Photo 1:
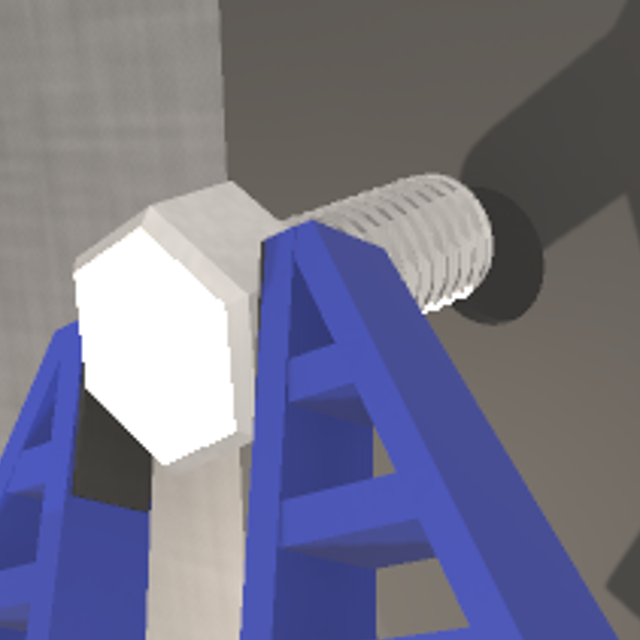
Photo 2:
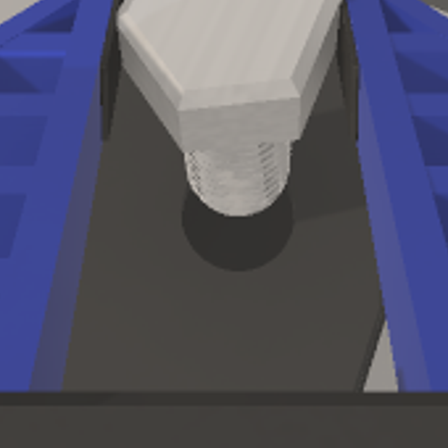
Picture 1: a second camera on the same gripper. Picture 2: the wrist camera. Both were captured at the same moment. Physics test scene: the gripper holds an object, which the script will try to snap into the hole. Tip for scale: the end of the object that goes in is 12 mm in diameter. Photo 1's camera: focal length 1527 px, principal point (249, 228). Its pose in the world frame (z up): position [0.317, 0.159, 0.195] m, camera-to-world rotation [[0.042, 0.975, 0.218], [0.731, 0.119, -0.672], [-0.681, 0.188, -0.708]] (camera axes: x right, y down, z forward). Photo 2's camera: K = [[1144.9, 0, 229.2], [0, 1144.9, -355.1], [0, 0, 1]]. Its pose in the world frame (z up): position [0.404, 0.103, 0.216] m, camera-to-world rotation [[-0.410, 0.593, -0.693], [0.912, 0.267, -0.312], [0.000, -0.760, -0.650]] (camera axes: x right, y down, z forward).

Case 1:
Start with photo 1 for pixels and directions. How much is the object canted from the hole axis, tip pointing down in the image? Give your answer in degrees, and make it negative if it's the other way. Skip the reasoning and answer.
-2

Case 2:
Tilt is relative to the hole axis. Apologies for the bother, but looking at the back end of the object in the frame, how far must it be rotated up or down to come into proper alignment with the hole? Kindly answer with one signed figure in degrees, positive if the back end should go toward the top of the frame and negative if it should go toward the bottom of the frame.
+2°

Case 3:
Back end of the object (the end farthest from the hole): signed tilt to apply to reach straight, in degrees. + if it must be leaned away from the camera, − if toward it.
-2°

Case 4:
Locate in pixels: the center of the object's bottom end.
(442, 234)

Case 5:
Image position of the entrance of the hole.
(483, 256)

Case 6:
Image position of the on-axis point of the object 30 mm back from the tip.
(208, 326)

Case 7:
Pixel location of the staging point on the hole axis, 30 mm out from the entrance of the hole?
(264, 333)

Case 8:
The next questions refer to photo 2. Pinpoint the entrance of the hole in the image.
(238, 210)

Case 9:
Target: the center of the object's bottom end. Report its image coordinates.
(238, 164)

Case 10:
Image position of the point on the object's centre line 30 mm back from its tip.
(230, 32)

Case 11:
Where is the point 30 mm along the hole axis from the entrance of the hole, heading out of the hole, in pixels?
(239, 75)

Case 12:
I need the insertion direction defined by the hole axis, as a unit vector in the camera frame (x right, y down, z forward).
[0.00, 0.76, 0.65]

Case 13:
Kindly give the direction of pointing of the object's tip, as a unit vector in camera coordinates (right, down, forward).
[0.03, 0.73, 0.68]

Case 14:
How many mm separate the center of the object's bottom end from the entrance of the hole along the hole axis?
4.6 mm

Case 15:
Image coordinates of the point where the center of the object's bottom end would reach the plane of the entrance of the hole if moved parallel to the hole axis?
(238, 183)

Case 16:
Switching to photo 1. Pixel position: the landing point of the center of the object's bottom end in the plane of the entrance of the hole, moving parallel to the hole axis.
(471, 225)

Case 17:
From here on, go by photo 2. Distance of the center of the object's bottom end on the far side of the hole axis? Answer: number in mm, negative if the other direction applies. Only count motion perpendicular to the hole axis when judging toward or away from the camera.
+3.1

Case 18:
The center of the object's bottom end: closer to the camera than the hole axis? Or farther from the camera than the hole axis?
farther
